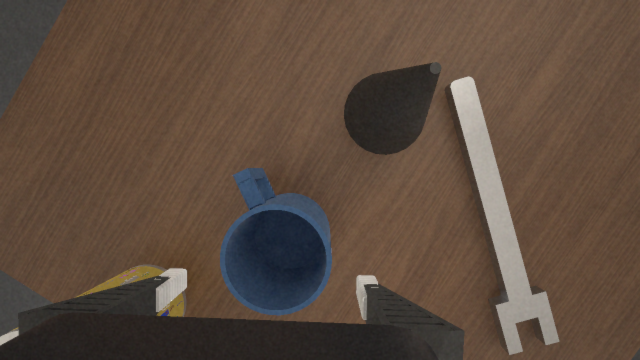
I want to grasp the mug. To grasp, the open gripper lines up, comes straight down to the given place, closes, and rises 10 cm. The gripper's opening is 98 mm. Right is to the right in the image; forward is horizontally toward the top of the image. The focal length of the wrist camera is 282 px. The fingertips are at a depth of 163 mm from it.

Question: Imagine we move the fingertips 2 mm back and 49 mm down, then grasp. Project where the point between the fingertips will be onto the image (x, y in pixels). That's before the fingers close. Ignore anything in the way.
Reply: (284, 258)

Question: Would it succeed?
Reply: Yes.

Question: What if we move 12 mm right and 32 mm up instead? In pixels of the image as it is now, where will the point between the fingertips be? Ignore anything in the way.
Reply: (283, 310)
